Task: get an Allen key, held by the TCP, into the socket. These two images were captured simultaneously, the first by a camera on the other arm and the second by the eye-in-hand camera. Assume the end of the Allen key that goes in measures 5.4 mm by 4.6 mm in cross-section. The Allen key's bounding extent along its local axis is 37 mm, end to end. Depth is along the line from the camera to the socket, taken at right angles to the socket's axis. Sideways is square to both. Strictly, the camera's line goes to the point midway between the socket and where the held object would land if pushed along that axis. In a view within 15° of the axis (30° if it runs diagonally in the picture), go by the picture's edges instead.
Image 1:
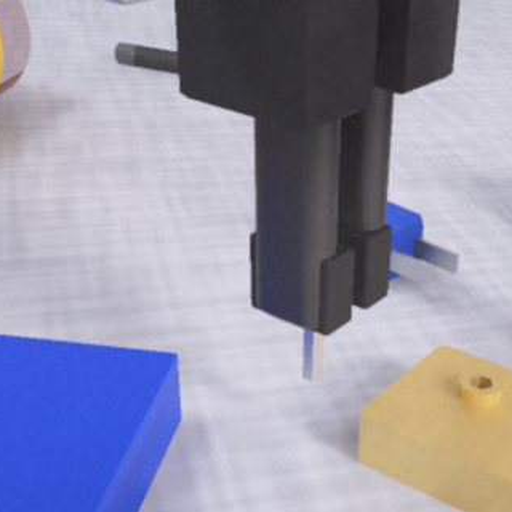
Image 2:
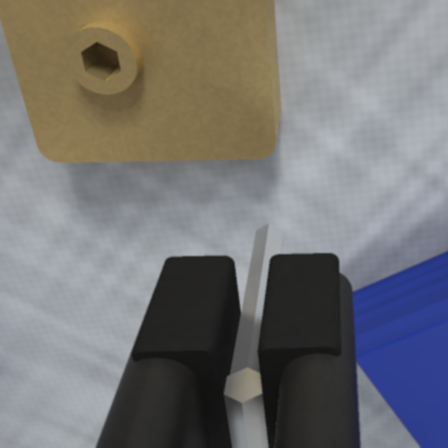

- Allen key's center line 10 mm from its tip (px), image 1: (314, 339)
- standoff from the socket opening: 0.2 mm
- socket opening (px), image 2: (101, 61)
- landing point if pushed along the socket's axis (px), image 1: (313, 377)
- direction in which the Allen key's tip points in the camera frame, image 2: [-0.03, -0.49, 0.87]

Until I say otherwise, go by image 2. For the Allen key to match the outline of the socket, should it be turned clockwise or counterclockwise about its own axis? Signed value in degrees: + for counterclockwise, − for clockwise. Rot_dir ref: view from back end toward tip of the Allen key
0

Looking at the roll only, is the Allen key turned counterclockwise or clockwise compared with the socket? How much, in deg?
0°
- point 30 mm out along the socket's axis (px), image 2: (6, 158)
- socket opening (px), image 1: (481, 382)
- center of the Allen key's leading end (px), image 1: (313, 376)
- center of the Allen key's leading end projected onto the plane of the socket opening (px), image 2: (270, 234)
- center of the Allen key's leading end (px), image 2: (270, 235)

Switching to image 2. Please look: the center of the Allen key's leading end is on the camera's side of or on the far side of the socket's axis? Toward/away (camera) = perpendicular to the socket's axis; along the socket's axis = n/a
far side

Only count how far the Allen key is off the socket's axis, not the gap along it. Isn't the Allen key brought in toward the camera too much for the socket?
No
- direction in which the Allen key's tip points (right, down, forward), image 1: [-0.10, 0.83, 0.55]
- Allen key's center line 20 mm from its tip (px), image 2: (258, 316)
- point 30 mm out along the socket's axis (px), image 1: (498, 267)

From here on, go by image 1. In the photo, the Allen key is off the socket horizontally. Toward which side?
The left side

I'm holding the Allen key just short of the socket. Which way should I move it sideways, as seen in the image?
Right.
